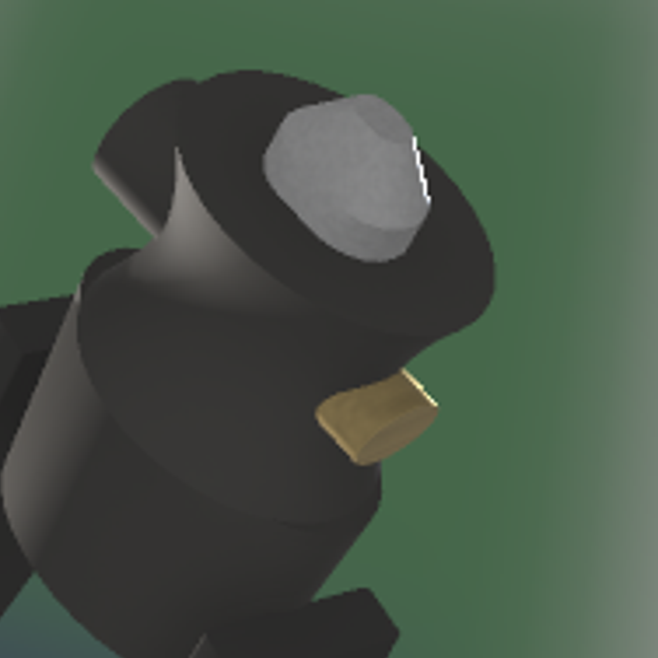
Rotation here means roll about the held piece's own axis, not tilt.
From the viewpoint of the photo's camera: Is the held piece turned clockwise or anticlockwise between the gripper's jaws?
anticlockwise
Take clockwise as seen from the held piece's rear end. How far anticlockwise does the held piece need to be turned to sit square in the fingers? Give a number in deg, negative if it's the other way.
9
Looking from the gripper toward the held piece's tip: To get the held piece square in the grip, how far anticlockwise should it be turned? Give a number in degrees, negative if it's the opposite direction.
9
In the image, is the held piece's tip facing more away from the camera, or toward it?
toward
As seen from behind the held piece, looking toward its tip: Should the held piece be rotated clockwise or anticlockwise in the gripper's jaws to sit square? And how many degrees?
9 degrees anticlockwise
